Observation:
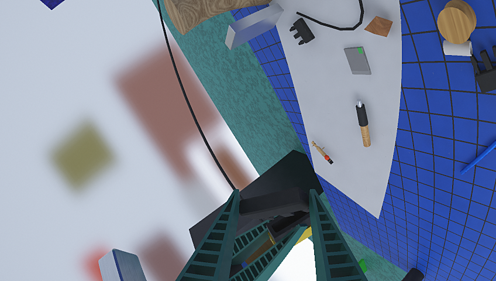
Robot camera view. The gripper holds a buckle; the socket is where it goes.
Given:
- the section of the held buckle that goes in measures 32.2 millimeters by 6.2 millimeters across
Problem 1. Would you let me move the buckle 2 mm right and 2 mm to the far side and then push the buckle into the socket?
No. Tilt the buckle's tail end 16.1° right and 11.8° to the far side, pivoting on its leading end. Turn it 25.9° counterclockwise, as seen from its tail end. Then make that move, and push it straight in.
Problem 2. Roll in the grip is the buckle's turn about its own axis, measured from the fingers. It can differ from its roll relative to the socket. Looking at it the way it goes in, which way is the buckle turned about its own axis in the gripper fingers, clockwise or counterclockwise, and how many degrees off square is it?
8.2° counterclockwise
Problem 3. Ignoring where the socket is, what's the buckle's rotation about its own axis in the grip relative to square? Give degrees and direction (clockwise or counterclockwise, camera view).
8.2° counterclockwise
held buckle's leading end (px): [289, 211]
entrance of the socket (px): [293, 217]
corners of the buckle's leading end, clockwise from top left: [268, 211], [309, 202], [311, 211], [269, 220]
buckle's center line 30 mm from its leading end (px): [272, 203]
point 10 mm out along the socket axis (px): [292, 212]
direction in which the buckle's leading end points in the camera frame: [0.45, 0.44, 0.77]
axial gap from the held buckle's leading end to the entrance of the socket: 16 mm
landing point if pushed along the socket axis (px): [290, 220]
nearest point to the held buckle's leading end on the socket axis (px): [291, 208]
